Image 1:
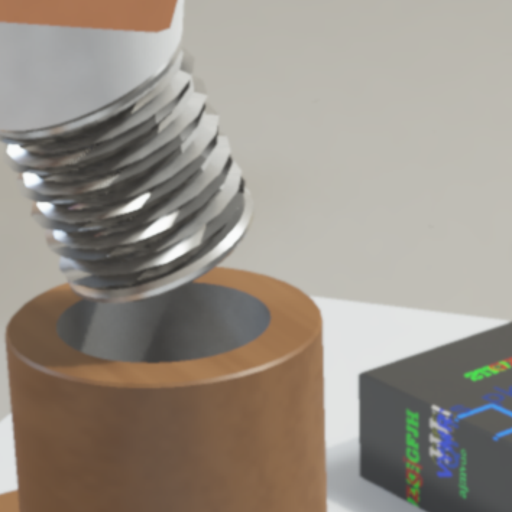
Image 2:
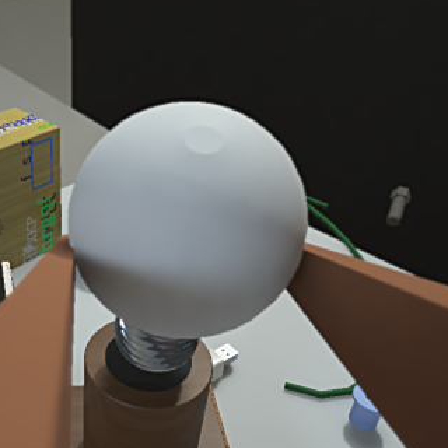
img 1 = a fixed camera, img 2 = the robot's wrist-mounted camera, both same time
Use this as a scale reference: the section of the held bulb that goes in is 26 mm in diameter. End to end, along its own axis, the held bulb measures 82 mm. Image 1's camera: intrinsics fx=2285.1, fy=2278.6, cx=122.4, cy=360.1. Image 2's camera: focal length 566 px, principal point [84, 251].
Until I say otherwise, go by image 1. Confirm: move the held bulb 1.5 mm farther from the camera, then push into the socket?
Not yet. Swing the held bulb's back end 20° right and 8° farther from the camera, pivoting on its bottom. Then make that move, and slide it straight in.
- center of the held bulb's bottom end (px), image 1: [162, 246]
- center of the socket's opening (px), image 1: [163, 320]
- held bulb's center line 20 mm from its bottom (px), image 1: [99, 112]
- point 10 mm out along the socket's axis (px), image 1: [159, 246]
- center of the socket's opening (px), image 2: [148, 357]
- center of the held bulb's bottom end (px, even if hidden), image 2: [155, 333]
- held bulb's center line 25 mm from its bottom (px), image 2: [165, 293]
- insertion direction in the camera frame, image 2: [-0.01, 0.82, 0.58]
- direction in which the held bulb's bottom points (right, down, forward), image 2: [0.00, 0.55, 0.83]
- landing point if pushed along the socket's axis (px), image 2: [153, 358]
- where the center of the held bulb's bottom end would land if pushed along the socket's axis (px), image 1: [166, 324]
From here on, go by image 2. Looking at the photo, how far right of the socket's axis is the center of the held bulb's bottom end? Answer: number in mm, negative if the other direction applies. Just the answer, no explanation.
1.6
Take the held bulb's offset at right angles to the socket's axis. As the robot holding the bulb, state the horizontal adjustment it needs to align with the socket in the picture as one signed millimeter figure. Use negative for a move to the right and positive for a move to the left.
+1.6 mm
